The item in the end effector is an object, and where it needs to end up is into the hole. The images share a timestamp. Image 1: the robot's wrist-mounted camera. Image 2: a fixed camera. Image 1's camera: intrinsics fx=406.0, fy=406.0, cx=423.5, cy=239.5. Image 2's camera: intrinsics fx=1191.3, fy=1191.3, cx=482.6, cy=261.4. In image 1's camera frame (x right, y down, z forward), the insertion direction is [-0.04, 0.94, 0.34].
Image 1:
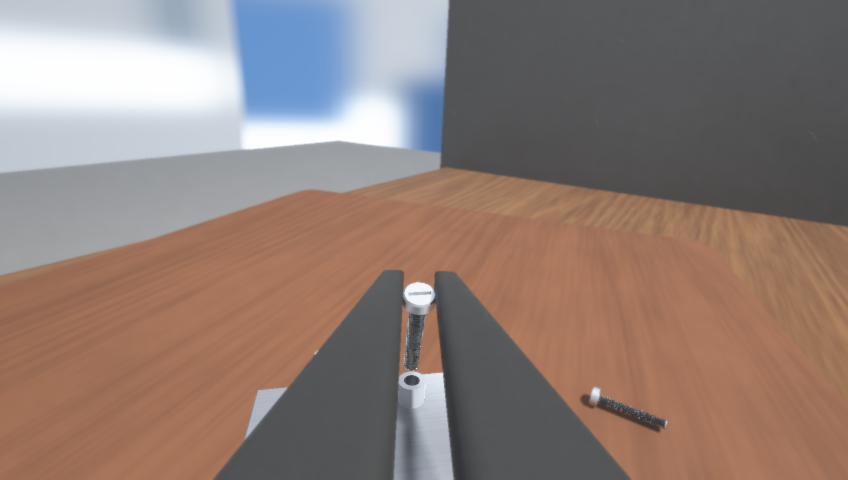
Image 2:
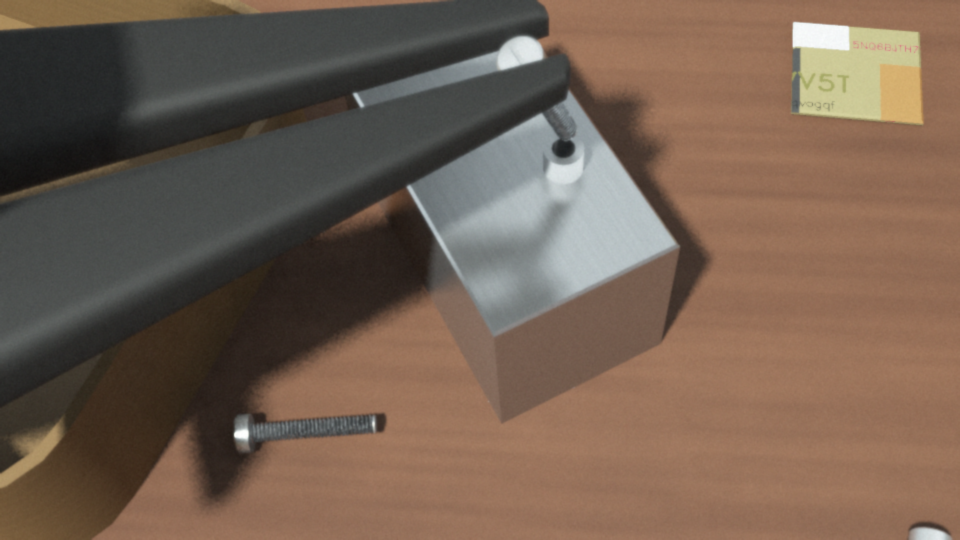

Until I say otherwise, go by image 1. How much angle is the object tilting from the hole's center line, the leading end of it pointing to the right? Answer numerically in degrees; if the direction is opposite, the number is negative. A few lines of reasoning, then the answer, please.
Leading end at [410, 364]
20 mm back along its center line: [417, 315]
If it were straight, that would be at [413, 297]
The difference has a component of 4.5 px to the right
At about 4.13 px/mm, that's 4.5 / 4.13 = 1.1 mm
Its back end leans asin(1.1 / 20) = 3° that way, so its leading end points to the left
Answer: -3
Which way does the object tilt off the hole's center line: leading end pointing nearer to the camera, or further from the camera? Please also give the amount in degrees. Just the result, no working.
19° further
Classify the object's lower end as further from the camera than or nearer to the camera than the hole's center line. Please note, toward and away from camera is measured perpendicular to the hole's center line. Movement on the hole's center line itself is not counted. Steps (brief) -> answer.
Image 1: leading end at [410, 364], hole at [411, 380]
Image 2: leading end at [567, 130], hole at [563, 148]
Let g be the gap along the axis, d the offset away from image 1's camera, and s the offset to the right in image 1
s ≈ -0.4 mm
In image 1 it looks 3.9 mm out along the axis: 0.78 g + 0.63 d = 3.9
In image 2 it looks 0.6 mm across the axis (right is positive): 0.94 d + 0.34 s = 0.6
Solving: g = 4.4 mm, d = 0.8 mm
Answer: further
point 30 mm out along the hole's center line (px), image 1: [415, 278]
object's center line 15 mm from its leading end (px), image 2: [542, 92]
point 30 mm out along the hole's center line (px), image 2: [566, 39]
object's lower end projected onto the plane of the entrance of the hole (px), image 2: [566, 145]
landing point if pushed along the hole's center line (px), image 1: [410, 378]
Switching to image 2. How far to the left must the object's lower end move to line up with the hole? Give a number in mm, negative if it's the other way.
0.6
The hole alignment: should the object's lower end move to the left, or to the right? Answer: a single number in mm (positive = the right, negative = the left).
-0.6
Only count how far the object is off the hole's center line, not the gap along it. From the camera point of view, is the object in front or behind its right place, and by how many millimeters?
Behind, 0.7 mm
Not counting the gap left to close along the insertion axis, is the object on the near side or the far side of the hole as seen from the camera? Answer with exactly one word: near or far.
far
